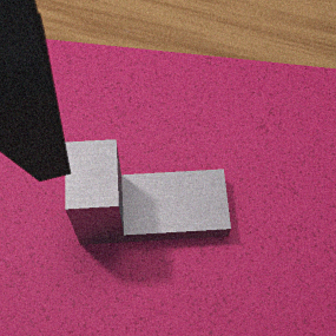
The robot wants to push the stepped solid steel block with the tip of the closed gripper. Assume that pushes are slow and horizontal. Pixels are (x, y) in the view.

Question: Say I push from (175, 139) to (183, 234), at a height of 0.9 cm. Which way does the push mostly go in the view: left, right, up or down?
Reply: down

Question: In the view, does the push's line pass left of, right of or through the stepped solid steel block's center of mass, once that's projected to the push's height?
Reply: Right of it

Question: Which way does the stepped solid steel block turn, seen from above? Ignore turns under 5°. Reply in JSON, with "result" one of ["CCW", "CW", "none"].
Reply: {"result": "CW"}
